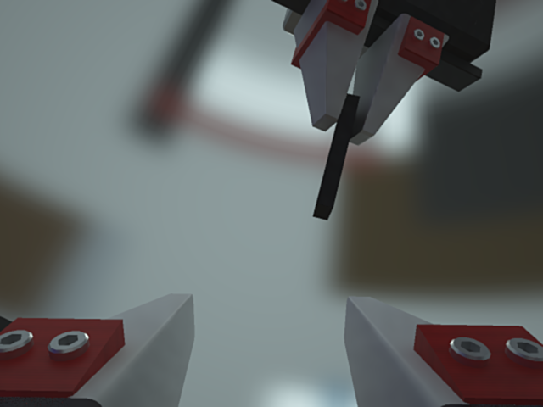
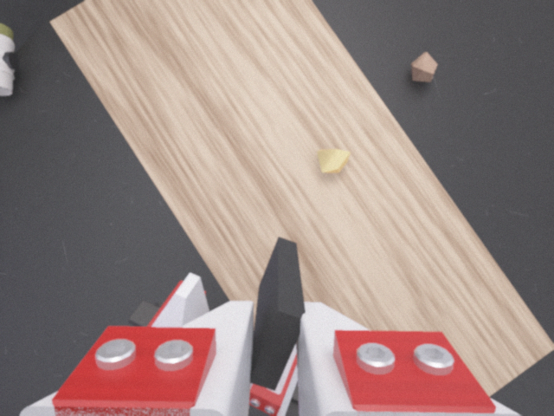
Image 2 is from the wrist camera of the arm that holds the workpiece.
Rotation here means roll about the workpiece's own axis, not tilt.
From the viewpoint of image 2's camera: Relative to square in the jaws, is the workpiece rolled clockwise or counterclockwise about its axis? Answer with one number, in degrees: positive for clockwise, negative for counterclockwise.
20

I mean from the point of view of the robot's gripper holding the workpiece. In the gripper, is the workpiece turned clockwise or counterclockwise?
Clockwise

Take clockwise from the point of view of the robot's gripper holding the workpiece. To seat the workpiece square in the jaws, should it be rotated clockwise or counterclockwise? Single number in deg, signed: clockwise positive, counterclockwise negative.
-20
